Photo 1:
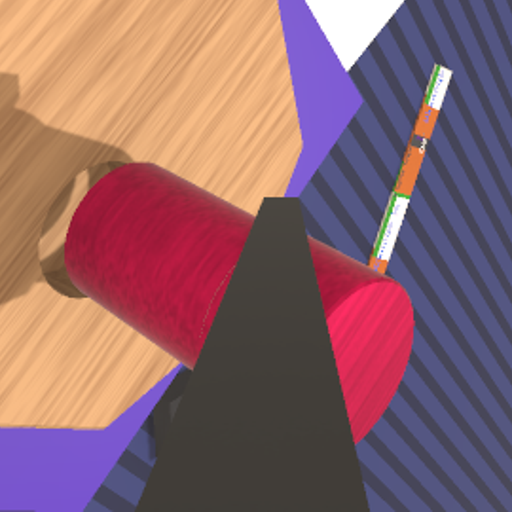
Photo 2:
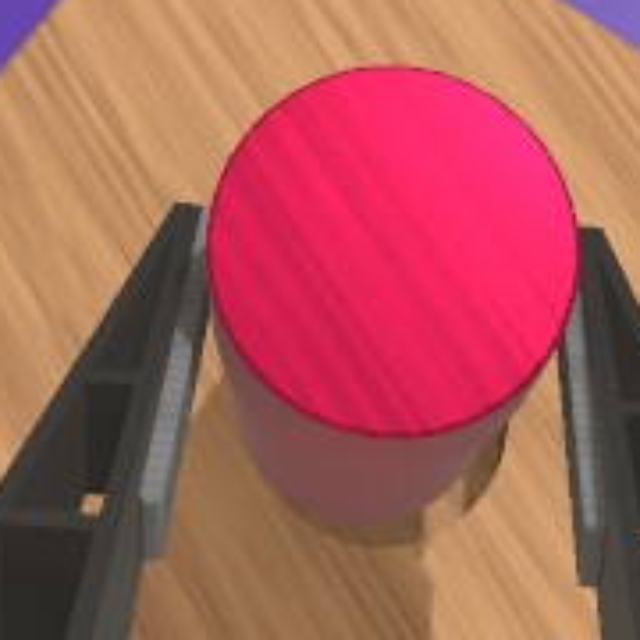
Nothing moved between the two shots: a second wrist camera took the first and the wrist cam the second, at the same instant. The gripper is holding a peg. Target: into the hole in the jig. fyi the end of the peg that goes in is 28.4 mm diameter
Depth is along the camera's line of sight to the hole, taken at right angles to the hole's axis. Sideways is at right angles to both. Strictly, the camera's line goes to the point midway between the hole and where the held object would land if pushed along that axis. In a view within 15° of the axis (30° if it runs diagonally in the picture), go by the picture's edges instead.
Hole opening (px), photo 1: (99, 229)
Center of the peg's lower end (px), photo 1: (125, 230)
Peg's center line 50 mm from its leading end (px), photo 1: (311, 344)
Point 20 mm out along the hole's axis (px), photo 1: (164, 266)
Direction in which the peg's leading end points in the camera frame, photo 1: [-0.70, -0.25, 0.67]
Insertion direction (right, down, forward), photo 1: [-0.72, -0.22, 0.66]
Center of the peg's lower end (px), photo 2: (362, 385)
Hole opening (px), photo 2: (380, 410)
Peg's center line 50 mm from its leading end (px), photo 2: (387, 270)
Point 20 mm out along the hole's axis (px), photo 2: (385, 368)
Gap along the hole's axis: 7.1 mm
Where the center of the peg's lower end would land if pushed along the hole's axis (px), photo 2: (361, 400)
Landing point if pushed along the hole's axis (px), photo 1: (102, 218)

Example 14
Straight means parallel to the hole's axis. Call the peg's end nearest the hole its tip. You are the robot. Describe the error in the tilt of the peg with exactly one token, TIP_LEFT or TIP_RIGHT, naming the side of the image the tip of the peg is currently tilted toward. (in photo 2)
TIP_LEFT

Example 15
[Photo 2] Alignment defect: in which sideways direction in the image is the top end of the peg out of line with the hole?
Right

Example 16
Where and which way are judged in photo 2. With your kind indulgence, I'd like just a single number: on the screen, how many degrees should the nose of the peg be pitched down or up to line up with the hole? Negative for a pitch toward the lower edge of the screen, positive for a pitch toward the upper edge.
-2°

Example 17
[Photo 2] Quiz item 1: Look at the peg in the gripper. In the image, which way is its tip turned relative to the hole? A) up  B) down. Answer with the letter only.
A

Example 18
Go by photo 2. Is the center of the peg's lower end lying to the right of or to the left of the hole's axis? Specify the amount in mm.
Left, 2.2 mm

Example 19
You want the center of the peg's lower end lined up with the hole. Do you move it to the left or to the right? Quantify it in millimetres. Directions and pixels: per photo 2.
Right, 2.2 mm
